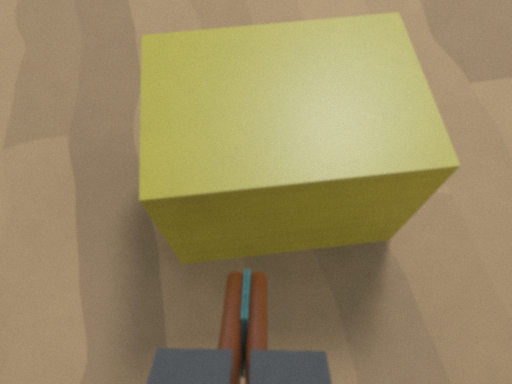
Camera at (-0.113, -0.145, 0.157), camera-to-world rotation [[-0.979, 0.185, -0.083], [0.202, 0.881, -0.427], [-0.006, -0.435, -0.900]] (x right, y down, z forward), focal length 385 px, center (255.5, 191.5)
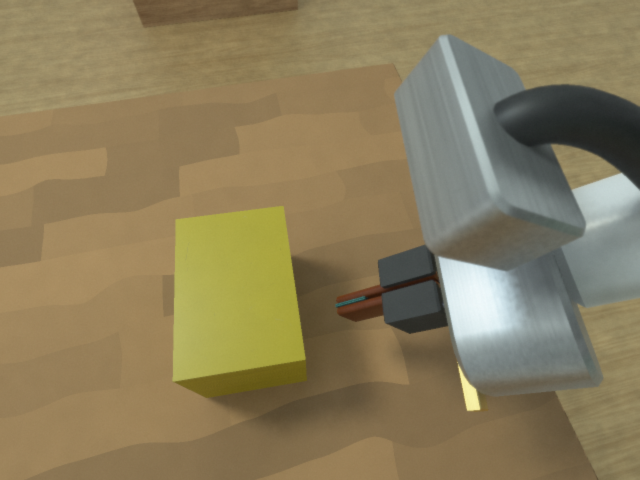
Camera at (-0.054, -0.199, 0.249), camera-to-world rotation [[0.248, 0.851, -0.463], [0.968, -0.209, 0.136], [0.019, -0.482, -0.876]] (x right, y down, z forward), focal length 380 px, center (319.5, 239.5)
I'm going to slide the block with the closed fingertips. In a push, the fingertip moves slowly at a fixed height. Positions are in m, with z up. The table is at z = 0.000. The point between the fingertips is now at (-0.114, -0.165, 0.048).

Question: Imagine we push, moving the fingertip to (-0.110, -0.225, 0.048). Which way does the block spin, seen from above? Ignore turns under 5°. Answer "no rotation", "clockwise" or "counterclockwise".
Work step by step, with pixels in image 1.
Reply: The push goes from (247, 296) to (200, 126).
In image 1, it goes mostly up.
The center of mass is at (280, 149). Projected to the push's height, it's at (283, 124).
The push's line passes left of the center of mass.
Pushing up, left of the center of mass, turns it clockwise.
Answer: clockwise
